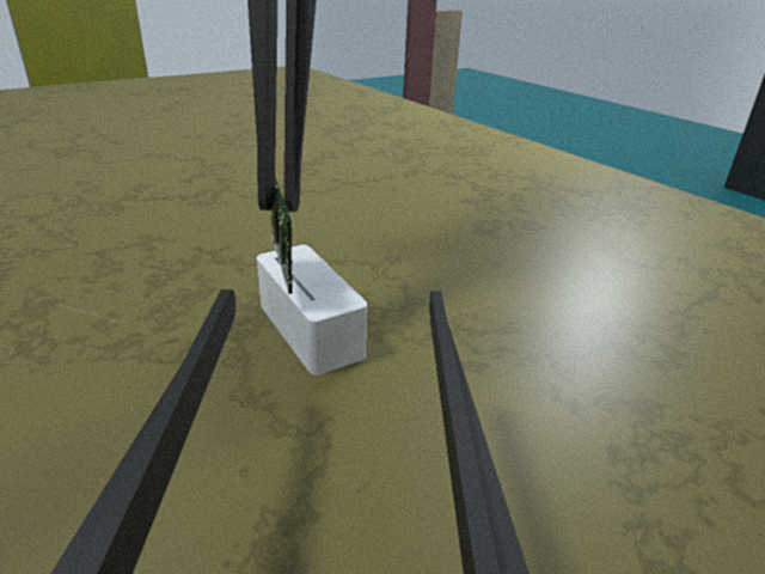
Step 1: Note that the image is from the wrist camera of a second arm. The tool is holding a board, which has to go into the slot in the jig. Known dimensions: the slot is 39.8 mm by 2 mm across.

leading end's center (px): (281, 264)
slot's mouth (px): (293, 277)
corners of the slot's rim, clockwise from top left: (273, 257), (277, 256), (316, 299), (311, 301)
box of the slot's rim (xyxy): [273, 256, 316, 301]
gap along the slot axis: 10.1 mm
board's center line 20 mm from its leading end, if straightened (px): (278, 217)
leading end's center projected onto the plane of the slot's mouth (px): (283, 286)

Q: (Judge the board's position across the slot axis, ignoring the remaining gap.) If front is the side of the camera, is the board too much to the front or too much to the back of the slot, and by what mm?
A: Too much to the front, 6.8 mm.

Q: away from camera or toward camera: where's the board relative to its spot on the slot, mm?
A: toward camera, 6.8 mm

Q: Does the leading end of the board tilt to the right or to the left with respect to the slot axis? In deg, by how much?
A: 2° left

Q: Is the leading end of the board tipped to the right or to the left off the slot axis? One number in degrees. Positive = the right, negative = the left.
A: -2

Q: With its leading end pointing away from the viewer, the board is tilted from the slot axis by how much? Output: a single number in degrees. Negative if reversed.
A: +6

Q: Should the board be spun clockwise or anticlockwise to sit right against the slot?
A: anticlockwise

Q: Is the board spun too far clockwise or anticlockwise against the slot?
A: clockwise

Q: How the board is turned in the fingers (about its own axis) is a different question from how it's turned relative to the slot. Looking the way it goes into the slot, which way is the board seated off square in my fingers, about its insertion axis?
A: Counterclockwise

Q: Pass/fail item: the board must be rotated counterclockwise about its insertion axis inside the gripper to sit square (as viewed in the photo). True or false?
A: False
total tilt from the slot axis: 6°
